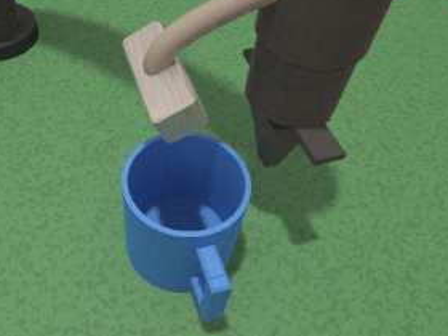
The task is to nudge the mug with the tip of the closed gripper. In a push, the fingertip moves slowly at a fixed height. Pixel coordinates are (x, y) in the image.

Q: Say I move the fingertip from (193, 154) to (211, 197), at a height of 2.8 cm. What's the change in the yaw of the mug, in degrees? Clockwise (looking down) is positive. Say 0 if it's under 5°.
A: 16

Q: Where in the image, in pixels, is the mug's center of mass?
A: (184, 225)
